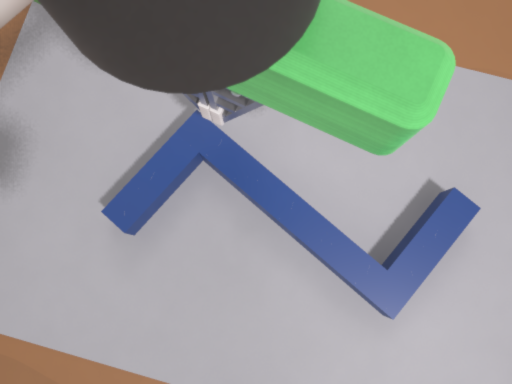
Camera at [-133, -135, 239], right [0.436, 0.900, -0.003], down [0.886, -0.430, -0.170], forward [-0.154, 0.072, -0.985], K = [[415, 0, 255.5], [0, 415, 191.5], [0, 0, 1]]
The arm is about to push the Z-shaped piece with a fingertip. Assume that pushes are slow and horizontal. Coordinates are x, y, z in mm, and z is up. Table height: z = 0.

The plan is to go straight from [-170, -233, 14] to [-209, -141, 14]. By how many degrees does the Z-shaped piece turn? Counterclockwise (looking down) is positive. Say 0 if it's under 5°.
-24
